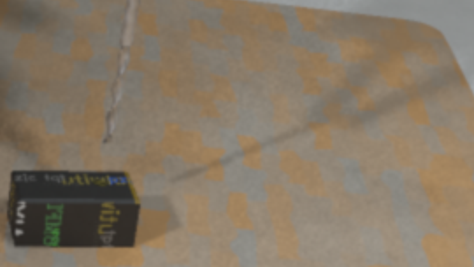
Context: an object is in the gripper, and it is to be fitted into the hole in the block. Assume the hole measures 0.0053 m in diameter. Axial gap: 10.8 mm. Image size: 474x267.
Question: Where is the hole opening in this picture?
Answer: x=100, y=182
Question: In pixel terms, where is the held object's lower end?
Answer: x=108, y=141
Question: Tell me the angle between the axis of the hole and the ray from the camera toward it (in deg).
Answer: 61°
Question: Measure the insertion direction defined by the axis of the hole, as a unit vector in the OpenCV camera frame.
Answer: [-0.12, 0.85, 0.52]
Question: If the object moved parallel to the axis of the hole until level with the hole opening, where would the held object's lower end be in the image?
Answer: x=104, y=166
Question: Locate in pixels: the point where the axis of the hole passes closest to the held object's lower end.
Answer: x=103, y=156
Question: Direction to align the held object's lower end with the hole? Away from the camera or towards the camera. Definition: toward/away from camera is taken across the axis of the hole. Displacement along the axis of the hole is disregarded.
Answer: Towards
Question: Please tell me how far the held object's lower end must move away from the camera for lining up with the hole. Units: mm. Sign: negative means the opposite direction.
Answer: -12.1
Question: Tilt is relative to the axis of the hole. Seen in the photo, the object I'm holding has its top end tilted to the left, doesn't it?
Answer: No
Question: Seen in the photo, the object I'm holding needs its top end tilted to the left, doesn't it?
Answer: Yes
